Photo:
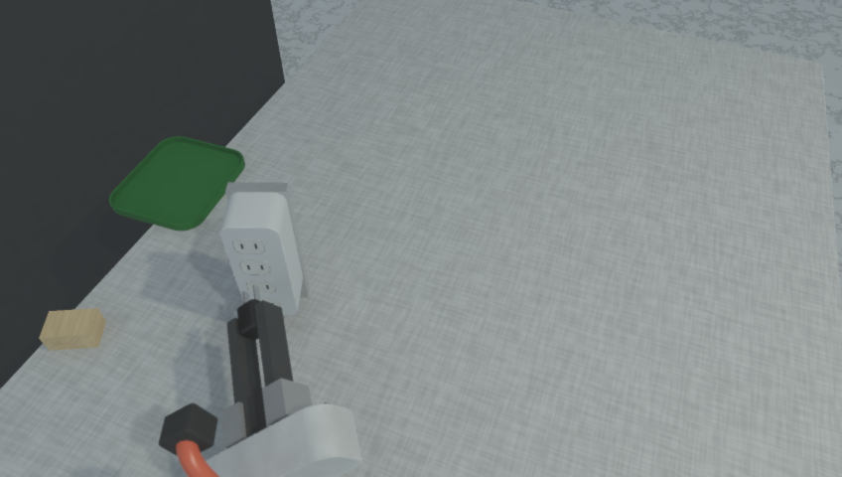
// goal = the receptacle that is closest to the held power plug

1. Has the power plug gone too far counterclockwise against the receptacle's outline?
Yes

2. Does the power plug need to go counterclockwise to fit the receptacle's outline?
No

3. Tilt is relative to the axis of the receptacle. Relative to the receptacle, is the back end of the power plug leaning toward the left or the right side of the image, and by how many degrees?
Toward the right side, 16 degrees
